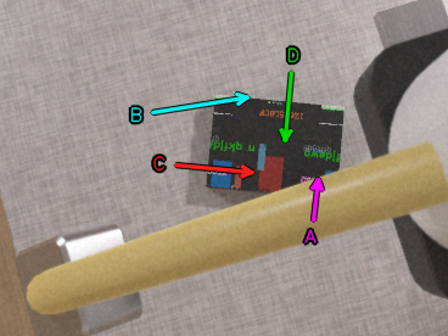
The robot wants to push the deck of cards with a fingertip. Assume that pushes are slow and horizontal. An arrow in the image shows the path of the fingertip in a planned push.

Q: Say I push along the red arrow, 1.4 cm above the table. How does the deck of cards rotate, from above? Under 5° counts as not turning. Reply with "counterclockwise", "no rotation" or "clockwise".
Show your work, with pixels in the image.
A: The push goes from (176, 165) to (251, 172).
In the image, it goes mostly right.
The center of mass is at (274, 148).
The push's line passes below the center of mass.
Pushing right, below the center of mass, turns it counterclockwise.
Answer: counterclockwise
